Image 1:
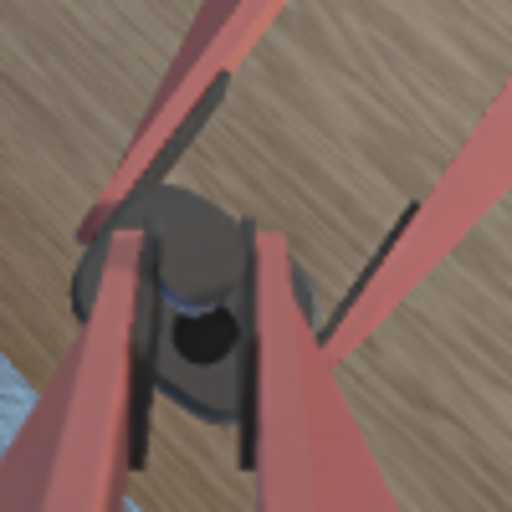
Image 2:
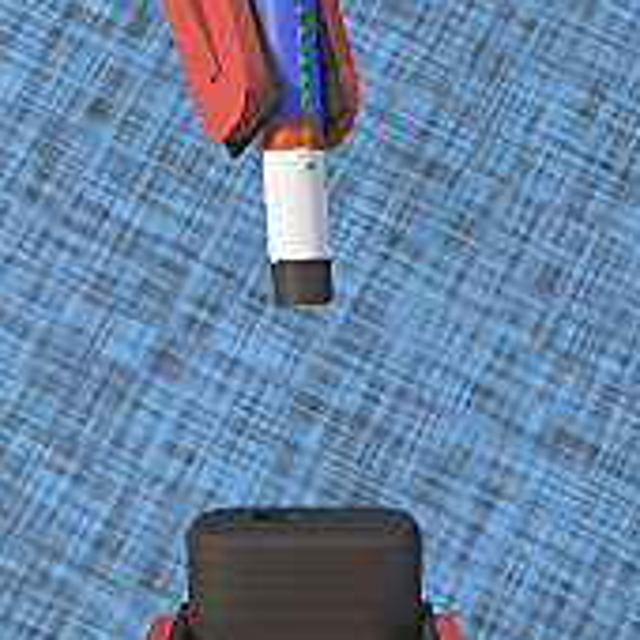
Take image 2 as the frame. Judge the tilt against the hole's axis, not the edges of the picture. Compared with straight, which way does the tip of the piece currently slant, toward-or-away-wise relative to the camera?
Toward the camera

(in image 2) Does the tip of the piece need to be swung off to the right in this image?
No.

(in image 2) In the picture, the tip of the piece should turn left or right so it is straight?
left

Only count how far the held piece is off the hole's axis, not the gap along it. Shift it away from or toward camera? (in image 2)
Away

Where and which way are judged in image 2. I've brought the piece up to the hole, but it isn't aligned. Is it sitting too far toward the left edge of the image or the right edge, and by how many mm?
The right edge, 3.5 mm

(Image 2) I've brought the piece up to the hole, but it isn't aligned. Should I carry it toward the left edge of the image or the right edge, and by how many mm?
The left edge, 3.5 mm
